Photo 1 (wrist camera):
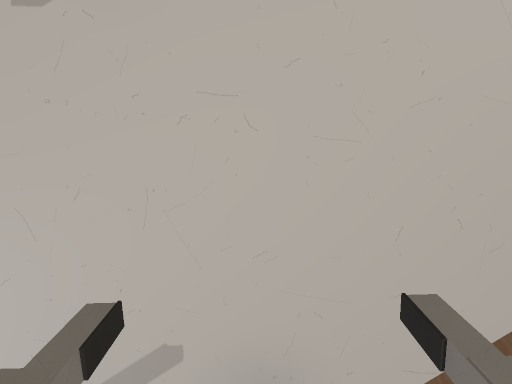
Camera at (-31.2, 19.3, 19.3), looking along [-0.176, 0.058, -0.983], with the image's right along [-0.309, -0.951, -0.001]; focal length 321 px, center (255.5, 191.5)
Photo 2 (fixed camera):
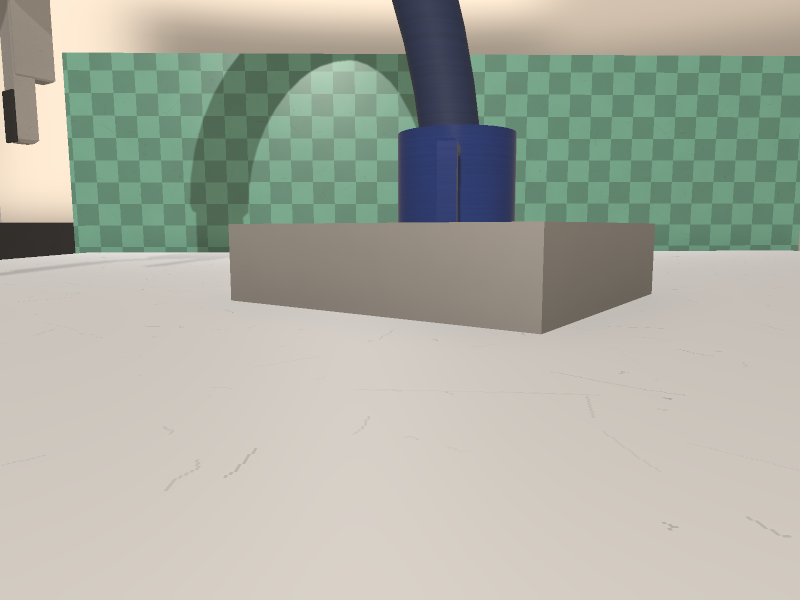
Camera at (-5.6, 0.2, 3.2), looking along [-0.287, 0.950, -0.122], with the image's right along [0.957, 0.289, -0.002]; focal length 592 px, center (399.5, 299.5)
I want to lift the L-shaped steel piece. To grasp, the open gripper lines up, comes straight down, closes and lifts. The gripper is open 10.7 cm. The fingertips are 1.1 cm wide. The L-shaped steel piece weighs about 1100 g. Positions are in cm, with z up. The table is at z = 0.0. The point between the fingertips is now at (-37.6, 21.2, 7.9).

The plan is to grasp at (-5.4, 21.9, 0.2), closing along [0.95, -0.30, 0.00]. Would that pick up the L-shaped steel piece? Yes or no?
Yes

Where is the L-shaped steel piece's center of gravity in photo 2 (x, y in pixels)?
(475, 266)
